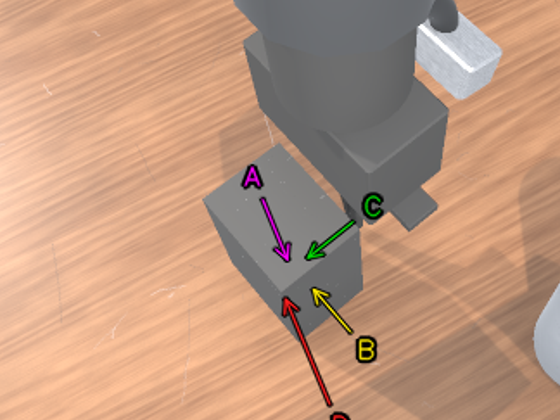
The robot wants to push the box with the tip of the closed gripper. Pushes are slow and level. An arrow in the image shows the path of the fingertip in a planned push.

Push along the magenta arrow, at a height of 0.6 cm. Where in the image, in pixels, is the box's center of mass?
(289, 248)

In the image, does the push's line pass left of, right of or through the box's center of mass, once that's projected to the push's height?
Through it

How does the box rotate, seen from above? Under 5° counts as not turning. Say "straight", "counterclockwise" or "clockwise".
straight
